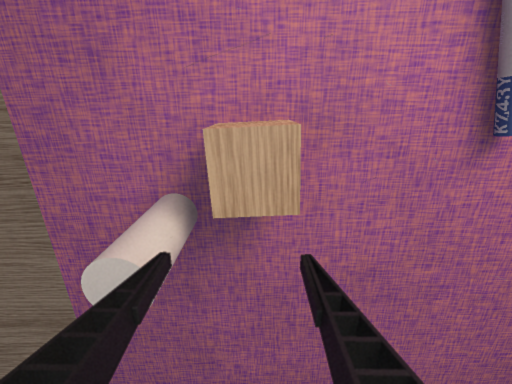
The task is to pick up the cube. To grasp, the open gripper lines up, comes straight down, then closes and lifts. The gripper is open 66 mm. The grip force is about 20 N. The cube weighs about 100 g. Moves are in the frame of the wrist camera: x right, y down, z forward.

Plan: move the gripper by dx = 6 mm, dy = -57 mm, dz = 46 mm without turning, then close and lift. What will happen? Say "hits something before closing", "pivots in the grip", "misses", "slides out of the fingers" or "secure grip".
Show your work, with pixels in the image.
Open fingertips: [203, 160] and [297, 161]
Their height above the table: 28 mm
Way in: clear.
The fingers overlap it by 28 mm from their tips.
Width at the pads: 55 mm
Once gripped, the pads press on it head-on.
Weight: about 100 g
Center of mass: [254, 164], 2 mm horizontally from the middle of where it's gripped
The pads can hold that.
Answer: secure grip

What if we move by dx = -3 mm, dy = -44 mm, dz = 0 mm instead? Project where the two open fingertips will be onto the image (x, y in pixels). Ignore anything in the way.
[166, 172] and [294, 174]

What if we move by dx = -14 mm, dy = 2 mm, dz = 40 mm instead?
[170, 245] and [267, 246]
